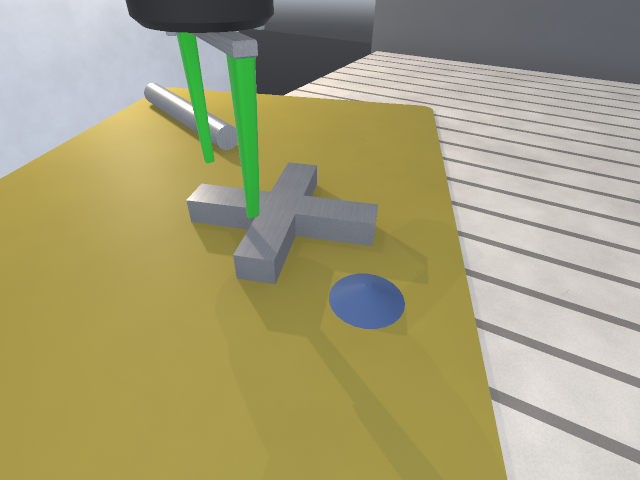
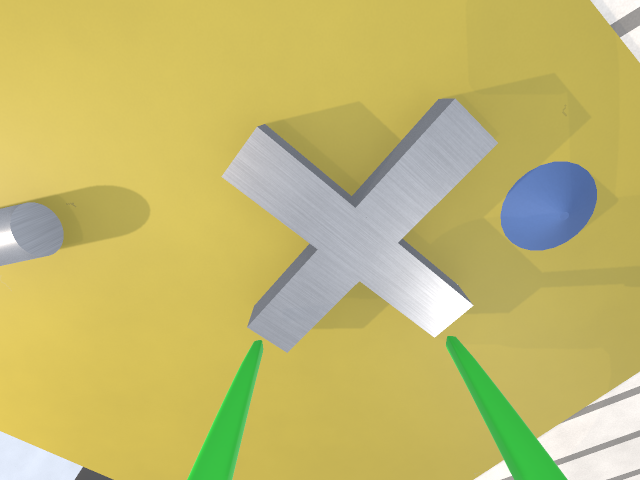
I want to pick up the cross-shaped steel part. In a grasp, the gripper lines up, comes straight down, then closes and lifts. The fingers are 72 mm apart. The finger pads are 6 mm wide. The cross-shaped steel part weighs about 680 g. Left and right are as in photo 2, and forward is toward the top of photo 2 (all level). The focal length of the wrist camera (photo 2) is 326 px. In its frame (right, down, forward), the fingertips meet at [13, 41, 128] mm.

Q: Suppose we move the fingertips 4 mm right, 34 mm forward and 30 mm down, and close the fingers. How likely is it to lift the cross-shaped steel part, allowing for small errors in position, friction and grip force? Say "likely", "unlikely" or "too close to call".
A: likely

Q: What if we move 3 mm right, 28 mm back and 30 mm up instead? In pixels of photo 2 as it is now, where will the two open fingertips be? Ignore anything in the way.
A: [262, 469] and [473, 465]

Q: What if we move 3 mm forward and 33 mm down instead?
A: [273, 293] and [423, 290]

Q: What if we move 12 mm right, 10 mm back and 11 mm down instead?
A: [295, 345] and [460, 341]
